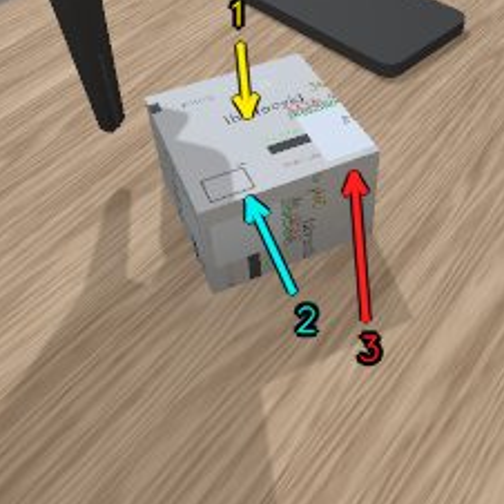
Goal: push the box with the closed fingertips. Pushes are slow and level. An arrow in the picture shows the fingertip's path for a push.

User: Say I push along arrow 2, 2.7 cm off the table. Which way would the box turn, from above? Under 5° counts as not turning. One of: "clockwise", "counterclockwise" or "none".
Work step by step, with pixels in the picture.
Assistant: The push goes from (292, 291) to (249, 200).
In the picture, it goes mostly up.
The center of mass is at (258, 165). Projected to the push's height, it's at (258, 156).
The push's line passes left of the center of mass.
Pushing up, left of the center of mass, turns it clockwise.
Answer: clockwise
